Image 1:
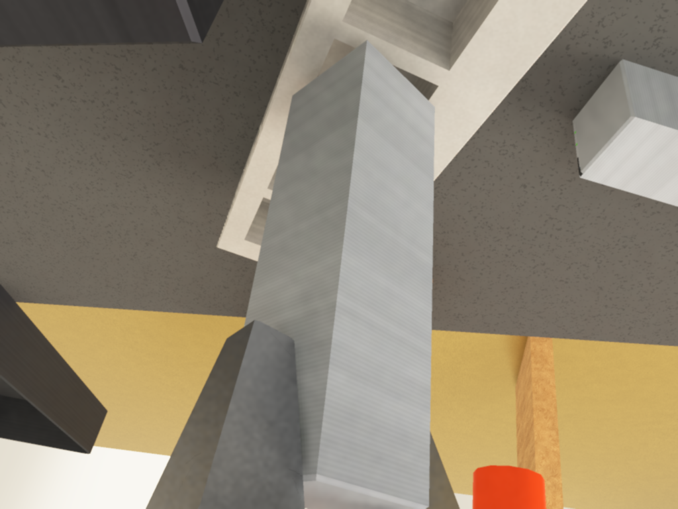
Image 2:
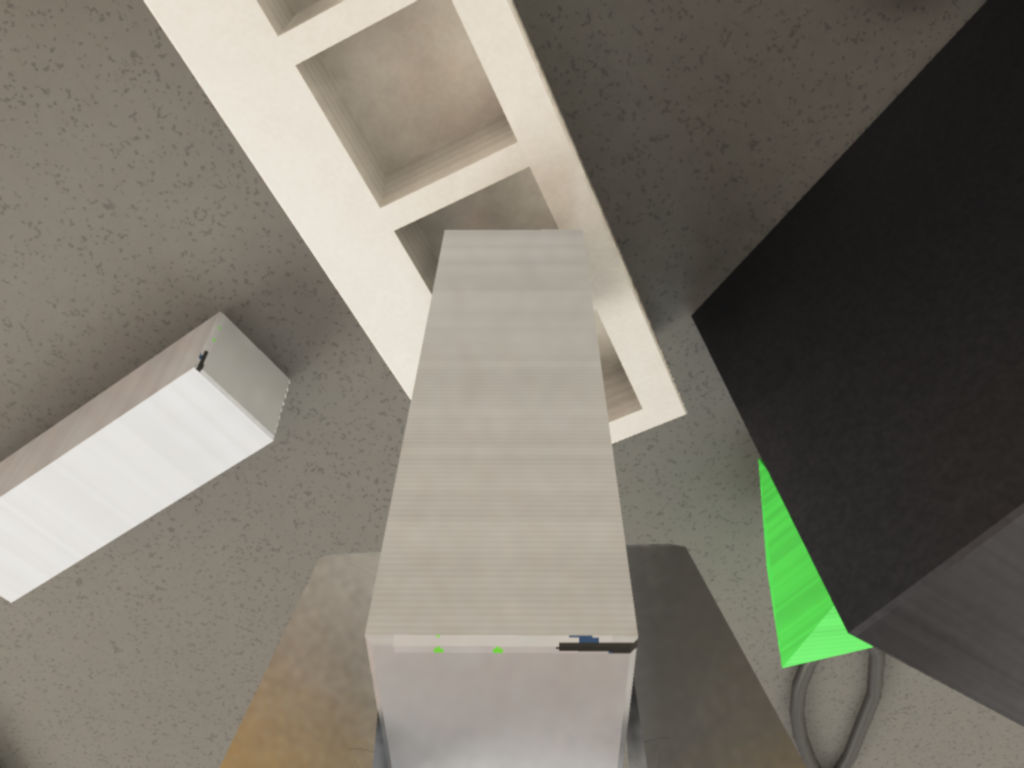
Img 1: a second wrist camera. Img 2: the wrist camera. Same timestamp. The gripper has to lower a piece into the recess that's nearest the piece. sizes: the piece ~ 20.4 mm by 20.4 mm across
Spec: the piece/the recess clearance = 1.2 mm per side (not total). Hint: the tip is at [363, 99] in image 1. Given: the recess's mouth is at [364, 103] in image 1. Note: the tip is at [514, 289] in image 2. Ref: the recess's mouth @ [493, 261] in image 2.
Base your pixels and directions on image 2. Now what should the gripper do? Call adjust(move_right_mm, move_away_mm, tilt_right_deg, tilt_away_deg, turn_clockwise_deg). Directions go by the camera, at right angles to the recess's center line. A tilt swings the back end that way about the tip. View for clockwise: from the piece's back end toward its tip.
adjust(-2.7, -3.4, 4, 0, -24)
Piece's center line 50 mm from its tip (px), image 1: [338, 325]
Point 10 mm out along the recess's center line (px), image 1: [358, 136]
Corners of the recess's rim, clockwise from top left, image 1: [334, 38], [438, 85], [389, 156], [298, 119]
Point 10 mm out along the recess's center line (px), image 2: [496, 290]
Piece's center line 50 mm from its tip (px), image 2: [508, 511]
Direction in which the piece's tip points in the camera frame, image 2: [0.01, -0.57, 0.82]
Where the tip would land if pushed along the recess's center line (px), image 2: [512, 278]
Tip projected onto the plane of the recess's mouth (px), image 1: [365, 86]
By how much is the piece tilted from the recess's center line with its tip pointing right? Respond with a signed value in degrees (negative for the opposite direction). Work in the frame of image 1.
-4
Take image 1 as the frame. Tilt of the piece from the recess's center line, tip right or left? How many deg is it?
Left, 4°
